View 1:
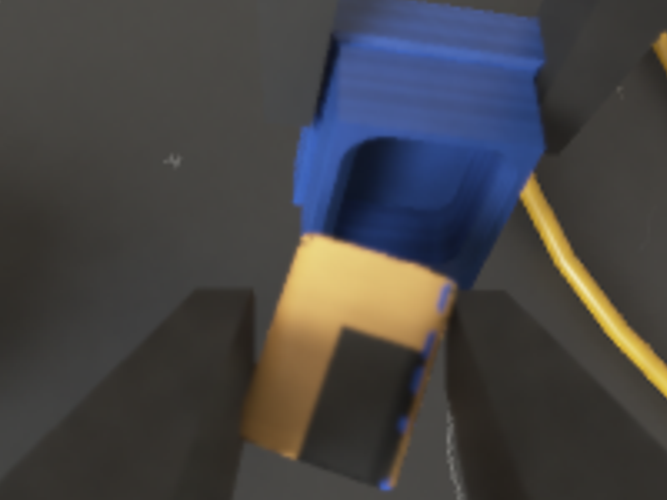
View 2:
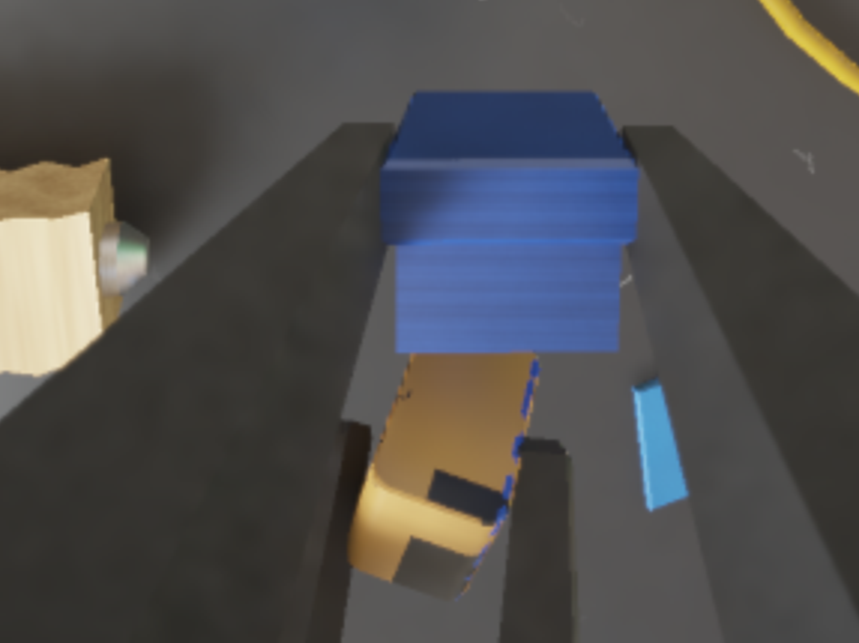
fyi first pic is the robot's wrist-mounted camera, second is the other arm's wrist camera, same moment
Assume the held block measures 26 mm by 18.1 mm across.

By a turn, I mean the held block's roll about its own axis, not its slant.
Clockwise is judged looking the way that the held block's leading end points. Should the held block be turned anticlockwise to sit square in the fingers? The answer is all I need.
No
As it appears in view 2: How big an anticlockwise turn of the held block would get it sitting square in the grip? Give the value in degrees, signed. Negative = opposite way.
4.1
